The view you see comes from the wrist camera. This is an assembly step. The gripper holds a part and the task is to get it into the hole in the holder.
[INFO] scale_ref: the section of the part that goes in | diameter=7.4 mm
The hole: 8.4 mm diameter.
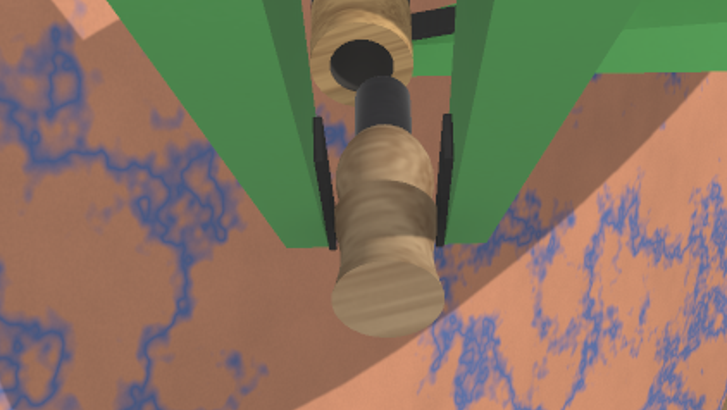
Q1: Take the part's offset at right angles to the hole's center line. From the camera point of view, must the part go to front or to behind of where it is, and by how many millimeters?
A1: To front, 4 mm
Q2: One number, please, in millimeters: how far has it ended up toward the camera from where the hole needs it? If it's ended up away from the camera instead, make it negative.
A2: -4 mm
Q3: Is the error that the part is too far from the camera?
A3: Yes
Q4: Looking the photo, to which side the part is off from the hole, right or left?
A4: Right
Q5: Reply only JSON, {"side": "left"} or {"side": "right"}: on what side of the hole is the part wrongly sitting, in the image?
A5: {"side": "right"}
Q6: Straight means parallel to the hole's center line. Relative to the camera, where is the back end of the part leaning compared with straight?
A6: Toward the camera
